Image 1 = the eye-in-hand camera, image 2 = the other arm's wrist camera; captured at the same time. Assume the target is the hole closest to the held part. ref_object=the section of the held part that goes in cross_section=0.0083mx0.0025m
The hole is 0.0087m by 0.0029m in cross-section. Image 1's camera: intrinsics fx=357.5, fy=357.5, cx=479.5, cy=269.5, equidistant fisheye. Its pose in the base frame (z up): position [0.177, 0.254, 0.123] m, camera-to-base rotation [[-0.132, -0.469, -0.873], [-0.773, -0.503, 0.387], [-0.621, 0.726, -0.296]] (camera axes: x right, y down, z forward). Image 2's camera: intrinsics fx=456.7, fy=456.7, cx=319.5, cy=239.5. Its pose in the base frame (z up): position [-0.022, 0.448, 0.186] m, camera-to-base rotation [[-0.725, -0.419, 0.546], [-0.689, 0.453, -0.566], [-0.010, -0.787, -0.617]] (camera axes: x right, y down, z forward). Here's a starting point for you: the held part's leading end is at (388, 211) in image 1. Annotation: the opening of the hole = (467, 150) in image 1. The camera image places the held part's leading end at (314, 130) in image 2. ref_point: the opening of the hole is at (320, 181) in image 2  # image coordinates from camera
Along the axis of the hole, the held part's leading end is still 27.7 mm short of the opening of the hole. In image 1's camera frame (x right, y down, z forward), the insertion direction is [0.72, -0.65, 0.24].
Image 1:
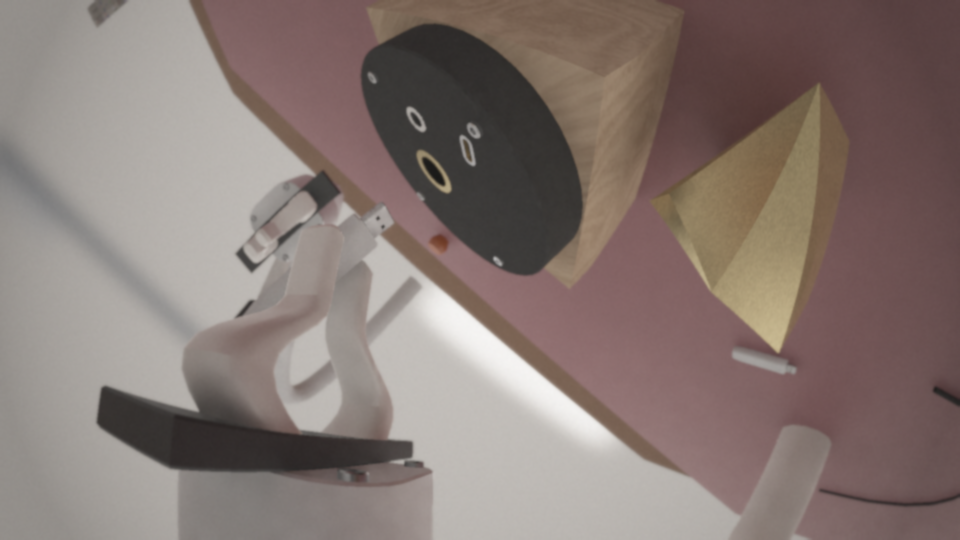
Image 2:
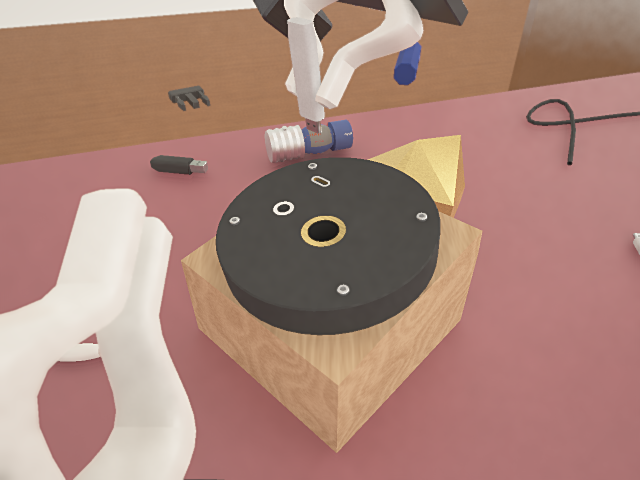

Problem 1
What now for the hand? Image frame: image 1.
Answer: It's lined up and straight, so push it straight in.
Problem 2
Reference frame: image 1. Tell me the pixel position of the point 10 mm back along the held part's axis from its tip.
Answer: (357, 236)
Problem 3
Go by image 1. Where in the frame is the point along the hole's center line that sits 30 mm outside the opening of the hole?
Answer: (381, 217)
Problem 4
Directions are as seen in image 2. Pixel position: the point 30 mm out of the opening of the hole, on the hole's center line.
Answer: (313, 125)
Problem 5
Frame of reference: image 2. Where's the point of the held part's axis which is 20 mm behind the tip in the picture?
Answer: (308, 87)
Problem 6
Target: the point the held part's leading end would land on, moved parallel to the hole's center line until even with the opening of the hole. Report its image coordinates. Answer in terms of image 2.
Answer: (320, 181)
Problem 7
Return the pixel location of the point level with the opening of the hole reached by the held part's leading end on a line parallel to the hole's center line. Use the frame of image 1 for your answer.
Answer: (467, 150)
